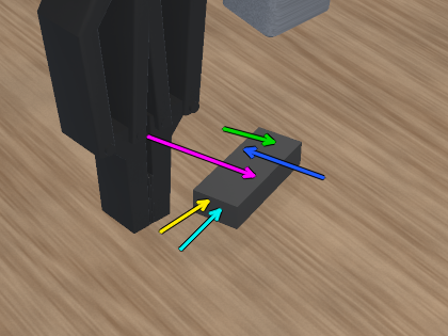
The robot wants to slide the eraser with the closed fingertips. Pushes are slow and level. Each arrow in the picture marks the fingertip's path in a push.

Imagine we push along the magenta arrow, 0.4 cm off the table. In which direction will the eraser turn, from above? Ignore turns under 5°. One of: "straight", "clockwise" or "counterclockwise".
clockwise
